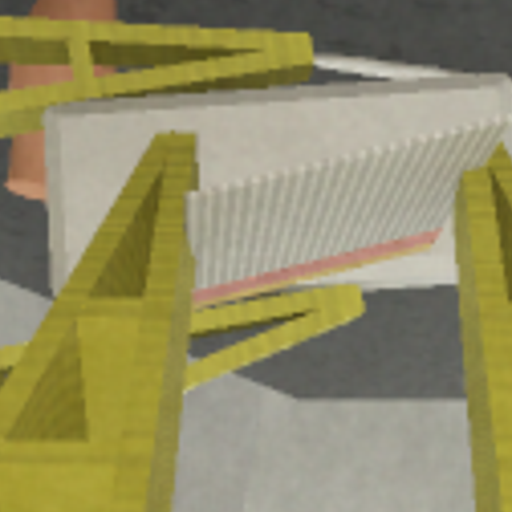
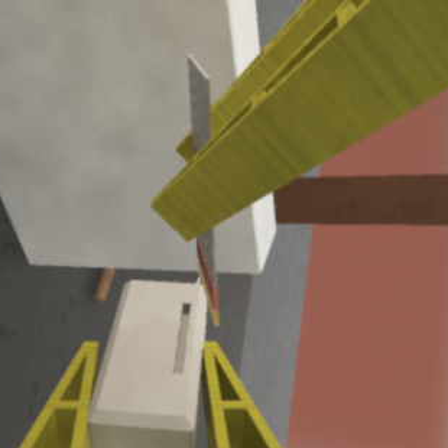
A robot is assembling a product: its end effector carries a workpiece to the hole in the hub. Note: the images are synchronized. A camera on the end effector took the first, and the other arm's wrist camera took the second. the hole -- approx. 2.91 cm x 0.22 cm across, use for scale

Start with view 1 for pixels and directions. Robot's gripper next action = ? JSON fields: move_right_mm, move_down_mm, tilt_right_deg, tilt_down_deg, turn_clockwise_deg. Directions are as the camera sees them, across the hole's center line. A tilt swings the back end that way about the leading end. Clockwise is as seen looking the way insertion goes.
{"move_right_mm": 0.0, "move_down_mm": -5.8, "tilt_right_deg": -4, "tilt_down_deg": 5, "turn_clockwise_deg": 11}
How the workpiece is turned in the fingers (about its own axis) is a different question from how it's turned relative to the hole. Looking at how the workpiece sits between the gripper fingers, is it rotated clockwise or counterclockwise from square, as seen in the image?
Counterclockwise
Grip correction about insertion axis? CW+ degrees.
+16°
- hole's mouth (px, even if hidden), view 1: [308, 238]
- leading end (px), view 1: [308, 275]
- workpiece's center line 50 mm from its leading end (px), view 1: [350, 158]
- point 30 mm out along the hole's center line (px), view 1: [308, 202]
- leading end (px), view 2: [207, 295]
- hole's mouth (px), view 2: [182, 334]
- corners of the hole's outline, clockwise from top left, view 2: [182, 302], [190, 302], [181, 372], [172, 372]
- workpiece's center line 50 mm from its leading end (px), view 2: [197, 70]
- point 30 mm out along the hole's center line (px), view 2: [185, 228]
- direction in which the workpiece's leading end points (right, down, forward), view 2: [0.09, 0.83, 0.55]
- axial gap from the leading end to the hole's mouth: 0.0128 m
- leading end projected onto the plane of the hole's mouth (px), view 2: [205, 337]
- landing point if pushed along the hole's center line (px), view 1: [308, 286]
